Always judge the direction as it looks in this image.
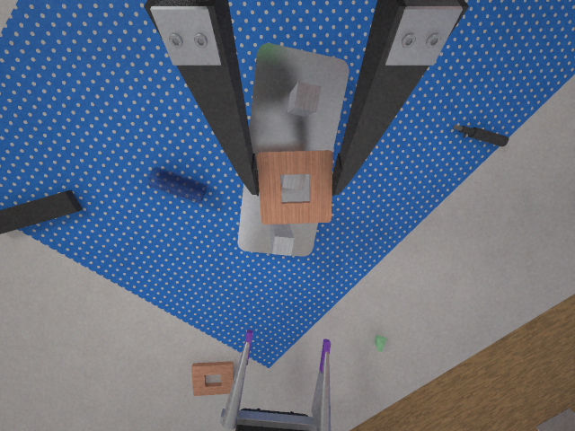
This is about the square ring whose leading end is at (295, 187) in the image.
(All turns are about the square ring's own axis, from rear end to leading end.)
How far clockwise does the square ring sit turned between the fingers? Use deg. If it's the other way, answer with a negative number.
-2
